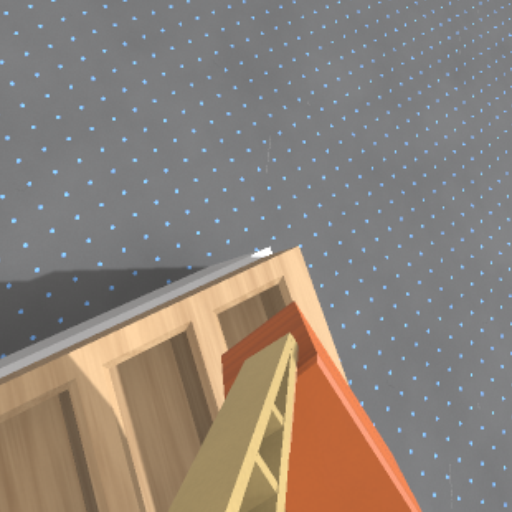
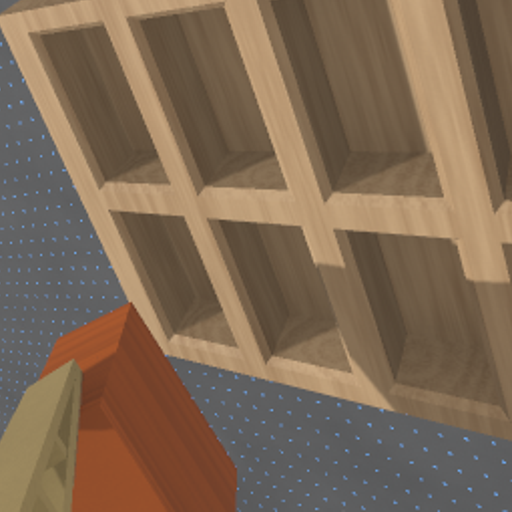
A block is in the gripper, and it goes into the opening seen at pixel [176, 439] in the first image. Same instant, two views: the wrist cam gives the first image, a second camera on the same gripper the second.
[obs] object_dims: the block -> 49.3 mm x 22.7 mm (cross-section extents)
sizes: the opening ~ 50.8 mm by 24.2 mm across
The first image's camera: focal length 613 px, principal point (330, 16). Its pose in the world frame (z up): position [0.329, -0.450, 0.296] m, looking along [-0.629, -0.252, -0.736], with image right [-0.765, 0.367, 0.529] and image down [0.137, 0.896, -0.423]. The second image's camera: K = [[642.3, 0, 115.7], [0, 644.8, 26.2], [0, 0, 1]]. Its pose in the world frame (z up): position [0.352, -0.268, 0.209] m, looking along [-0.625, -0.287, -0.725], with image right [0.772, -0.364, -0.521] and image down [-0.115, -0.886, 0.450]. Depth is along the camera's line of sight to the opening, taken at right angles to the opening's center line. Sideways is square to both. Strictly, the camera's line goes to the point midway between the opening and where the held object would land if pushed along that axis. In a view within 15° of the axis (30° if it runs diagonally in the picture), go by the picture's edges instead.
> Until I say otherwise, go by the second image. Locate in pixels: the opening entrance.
(283, 302)

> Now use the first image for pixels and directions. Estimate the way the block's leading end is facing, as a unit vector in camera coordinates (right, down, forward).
[-0.21, 0.11, 0.97]

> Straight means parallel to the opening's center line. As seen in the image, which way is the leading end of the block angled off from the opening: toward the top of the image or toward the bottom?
top

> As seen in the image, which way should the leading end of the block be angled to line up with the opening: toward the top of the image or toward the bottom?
bottom

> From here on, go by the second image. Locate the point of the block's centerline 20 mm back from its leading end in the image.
(133, 462)

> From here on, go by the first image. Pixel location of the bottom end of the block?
(307, 403)

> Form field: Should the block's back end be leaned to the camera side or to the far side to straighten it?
The back end should be leaned 15° to the far side.

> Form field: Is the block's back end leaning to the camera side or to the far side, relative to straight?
The back end leans 15° to the camera side.

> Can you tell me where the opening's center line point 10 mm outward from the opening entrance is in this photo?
(189, 442)

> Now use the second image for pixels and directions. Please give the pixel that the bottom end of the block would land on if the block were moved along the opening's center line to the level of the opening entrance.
(208, 288)

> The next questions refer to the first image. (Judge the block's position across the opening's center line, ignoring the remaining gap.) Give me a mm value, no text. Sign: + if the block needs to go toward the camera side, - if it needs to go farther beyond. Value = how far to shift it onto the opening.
19.8

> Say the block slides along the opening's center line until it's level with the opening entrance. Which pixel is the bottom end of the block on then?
(246, 398)

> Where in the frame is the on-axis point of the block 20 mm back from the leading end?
(321, 446)

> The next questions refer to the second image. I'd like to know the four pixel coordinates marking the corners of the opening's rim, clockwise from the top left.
(215, 224), (298, 231), (351, 379), (269, 361)

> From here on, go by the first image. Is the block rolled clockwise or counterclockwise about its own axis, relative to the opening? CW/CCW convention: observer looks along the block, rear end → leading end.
counterclockwise

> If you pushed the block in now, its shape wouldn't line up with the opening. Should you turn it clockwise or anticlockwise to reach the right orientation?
Turn it clockwise.

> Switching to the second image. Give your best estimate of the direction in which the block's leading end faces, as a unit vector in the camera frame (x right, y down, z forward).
[0.20, -0.14, 0.97]

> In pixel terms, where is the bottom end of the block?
(146, 399)

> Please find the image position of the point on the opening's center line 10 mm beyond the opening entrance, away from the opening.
(270, 331)
